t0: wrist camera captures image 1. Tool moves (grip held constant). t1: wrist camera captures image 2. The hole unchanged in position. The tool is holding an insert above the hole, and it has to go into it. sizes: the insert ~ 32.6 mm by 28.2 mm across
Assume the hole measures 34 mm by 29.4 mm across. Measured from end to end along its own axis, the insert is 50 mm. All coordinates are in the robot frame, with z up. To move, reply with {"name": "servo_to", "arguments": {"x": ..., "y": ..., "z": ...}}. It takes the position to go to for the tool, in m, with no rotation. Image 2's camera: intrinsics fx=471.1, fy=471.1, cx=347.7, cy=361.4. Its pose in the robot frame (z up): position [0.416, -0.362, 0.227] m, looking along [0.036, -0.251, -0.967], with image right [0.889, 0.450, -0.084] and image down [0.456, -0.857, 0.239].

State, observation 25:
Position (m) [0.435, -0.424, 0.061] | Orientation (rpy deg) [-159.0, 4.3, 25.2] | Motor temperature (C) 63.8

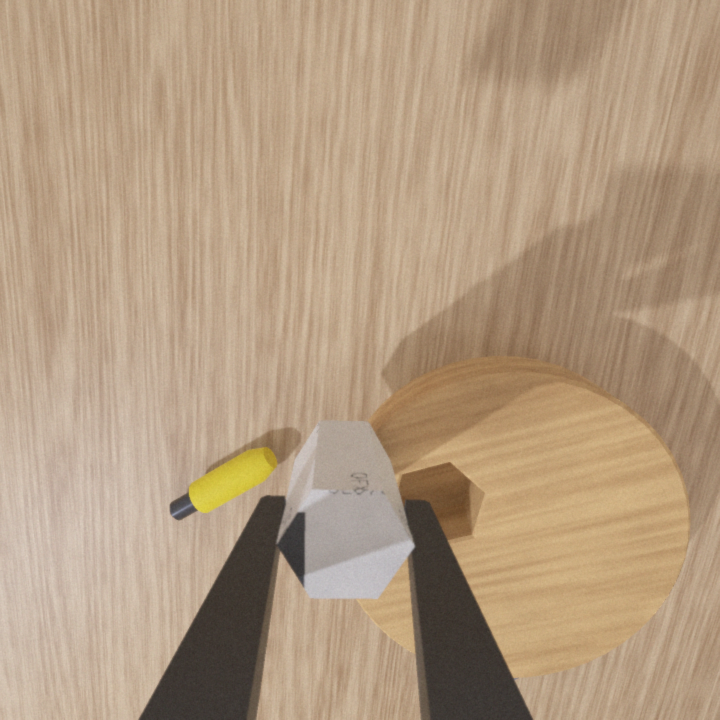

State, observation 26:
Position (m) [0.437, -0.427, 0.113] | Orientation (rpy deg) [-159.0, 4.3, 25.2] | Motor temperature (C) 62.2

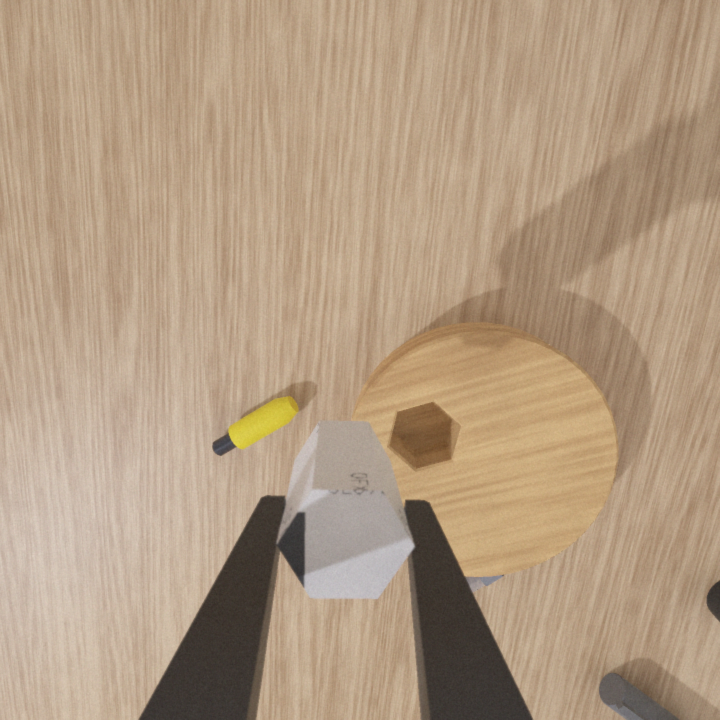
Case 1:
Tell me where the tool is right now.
[0.437, -0.427, 0.113]
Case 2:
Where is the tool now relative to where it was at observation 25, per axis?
[0.002, -0.003, 0.052]
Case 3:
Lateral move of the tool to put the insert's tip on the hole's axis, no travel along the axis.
{"name": "servo_to", "arguments": {"x": 0.472, "y": -0.425, "z": 0.113}}
